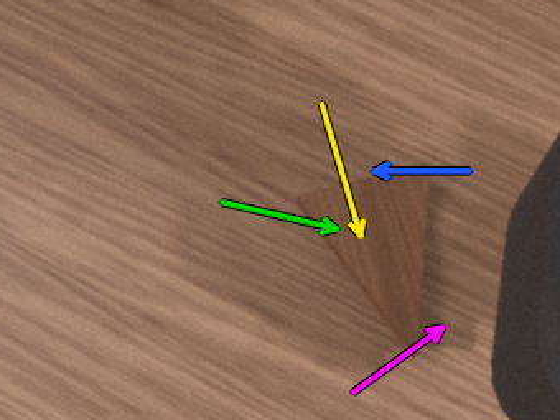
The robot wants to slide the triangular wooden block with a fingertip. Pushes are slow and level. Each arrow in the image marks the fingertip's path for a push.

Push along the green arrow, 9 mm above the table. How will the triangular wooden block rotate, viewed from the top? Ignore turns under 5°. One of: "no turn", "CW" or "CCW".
CW
